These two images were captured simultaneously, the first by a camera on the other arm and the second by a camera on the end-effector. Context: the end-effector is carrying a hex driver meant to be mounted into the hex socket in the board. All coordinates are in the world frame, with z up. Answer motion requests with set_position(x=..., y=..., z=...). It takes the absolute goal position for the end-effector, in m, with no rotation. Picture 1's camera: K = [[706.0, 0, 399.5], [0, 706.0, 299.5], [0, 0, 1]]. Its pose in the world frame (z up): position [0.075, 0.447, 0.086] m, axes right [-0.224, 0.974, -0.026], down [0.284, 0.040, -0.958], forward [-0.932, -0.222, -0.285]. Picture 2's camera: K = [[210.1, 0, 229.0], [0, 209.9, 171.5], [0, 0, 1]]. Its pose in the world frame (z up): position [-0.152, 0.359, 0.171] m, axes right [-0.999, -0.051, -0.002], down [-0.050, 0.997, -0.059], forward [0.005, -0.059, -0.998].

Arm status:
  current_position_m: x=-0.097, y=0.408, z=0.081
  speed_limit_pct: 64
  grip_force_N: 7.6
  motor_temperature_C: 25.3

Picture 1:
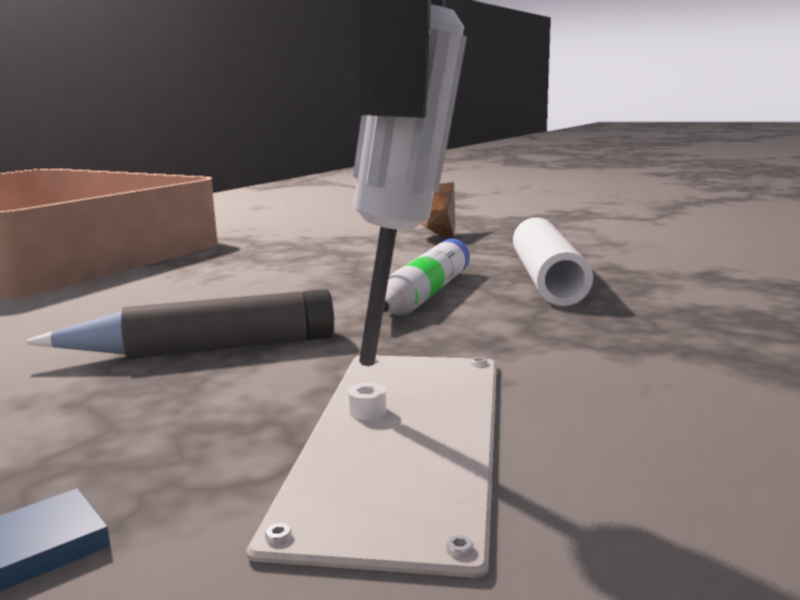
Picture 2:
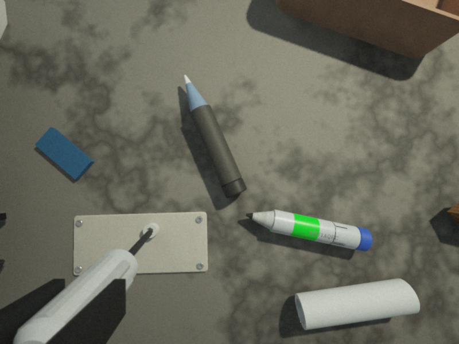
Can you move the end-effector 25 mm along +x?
set_position(x=-0.072, y=0.408, z=0.081)
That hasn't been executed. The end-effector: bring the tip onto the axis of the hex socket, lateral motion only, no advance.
set_position(x=-0.094, y=0.409, z=0.081)
